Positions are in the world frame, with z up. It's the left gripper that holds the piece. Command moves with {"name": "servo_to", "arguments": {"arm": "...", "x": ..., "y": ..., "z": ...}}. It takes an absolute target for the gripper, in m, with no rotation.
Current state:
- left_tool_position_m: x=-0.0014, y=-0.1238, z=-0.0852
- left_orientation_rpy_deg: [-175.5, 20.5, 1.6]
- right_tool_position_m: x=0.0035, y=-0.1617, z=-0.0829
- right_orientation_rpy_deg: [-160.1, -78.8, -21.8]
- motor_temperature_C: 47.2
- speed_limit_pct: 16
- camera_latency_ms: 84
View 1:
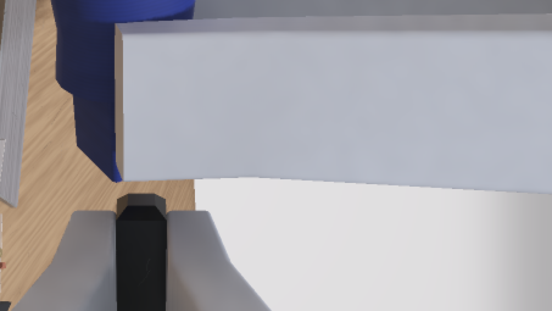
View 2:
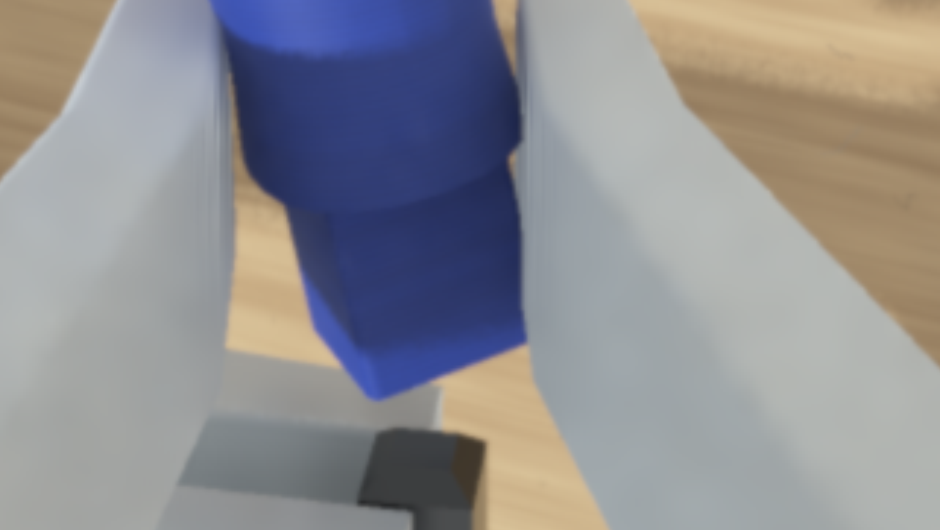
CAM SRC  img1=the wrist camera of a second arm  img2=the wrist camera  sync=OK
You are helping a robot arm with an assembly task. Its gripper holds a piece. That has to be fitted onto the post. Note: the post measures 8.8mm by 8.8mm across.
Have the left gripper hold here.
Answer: {"name": "servo_to", "arguments": {"arm": "left", "x": -0.0014, "y": -0.1238, "z": -0.0852}}
